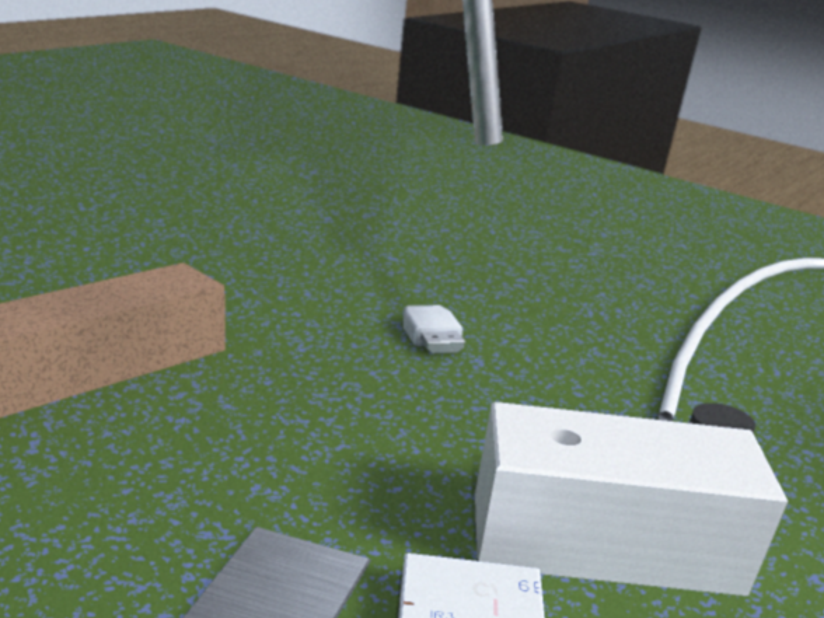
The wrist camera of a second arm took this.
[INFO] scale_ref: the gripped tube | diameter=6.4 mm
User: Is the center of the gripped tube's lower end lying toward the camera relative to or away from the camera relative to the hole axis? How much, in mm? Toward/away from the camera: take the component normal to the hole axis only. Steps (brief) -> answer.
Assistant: Bottom at (488, 142), hole at (565, 437)
Gap along the axis ≈ 63.5 mm
Pushed straight in, it lands at (453, 381)
Its miss has a component of 35.0 px away from the camera
Scale that way ≈ 1.77 px/mm
Offset = 35.0 / 1.77 = 19.8 mm
Answer: Away, 19.8 mm
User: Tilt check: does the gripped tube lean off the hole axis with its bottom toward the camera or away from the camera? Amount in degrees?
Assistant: Toward, 1°
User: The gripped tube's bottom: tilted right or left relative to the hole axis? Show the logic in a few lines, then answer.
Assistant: Bottom at (488, 142)
20 mm back along its center line: (481, 48)
If it were straight, that would be at (502, 49)
The difference has a component of 21.5 px left
At about 4.43 px/mm, that's 21.5 / 4.43 = 4.9 mm
Its rear end leans asin(4.9 / 20) = 14° that way, so its bottom points right
Answer: Right
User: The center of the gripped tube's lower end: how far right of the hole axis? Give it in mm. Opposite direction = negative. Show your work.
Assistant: Bottom at (488, 142), hole at (565, 437)
Gap along the axis ≈ 63.5 mm
Pushed straight in, it lands at (453, 381)
Its miss has a component of 121.1 px left
Scale that way ≈ 3.77 px/mm
Offset = 121.1 / 3.77 = 32.1 mm
Answer: -32.1
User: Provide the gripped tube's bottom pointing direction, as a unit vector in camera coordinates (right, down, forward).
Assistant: [0.14, 0.84, 0.53]
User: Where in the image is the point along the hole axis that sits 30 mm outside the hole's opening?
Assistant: (591, 328)
